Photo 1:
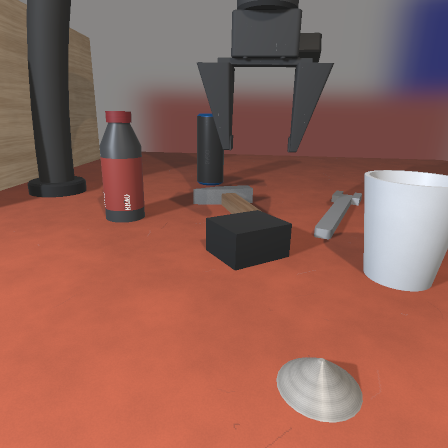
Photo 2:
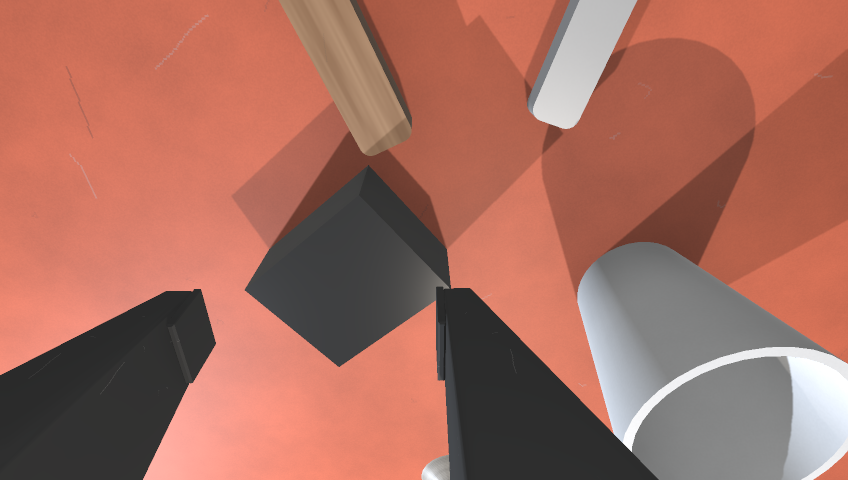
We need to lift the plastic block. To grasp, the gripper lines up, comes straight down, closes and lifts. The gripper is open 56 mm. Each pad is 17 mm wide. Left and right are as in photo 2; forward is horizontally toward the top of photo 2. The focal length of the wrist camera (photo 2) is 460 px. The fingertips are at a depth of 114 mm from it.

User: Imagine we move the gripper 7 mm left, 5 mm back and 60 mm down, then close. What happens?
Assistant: The fingers miss it, and close on air.

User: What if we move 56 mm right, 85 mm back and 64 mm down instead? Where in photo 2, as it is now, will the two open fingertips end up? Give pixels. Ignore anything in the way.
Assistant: (429, 381) and (551, 379)
